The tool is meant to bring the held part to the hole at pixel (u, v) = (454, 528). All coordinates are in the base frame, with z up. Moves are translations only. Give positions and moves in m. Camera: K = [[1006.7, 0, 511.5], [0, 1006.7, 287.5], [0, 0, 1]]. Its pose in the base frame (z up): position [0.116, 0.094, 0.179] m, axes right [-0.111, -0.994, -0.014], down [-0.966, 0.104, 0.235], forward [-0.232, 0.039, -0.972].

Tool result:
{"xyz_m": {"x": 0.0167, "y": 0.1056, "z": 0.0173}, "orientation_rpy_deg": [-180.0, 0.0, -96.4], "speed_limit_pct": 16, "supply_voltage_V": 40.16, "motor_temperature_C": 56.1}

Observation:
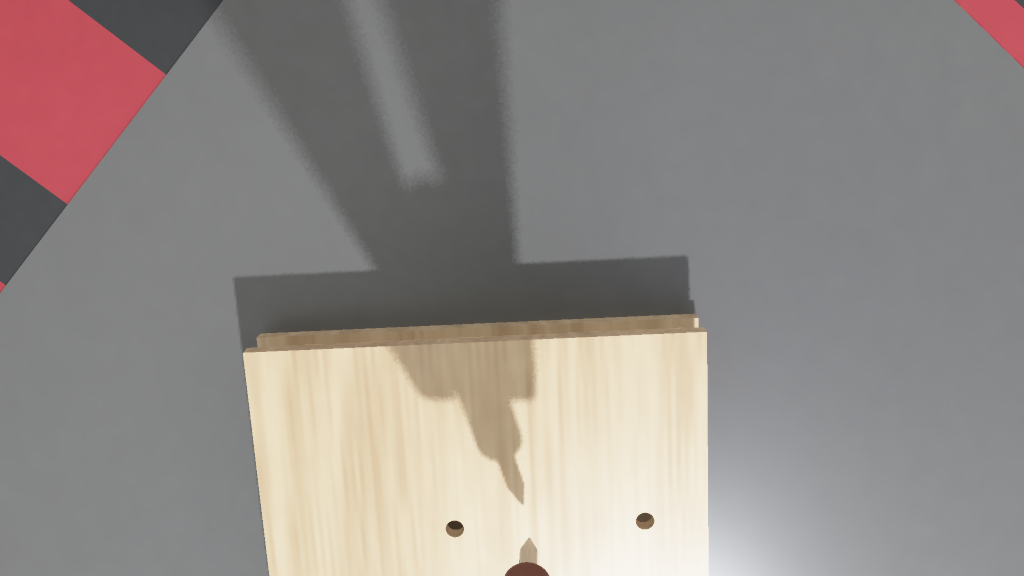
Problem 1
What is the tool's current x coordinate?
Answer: 0.0167

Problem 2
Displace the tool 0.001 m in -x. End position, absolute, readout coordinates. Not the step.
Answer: {"x": 0.0157, "y": 0.1056, "z": 0.0173}
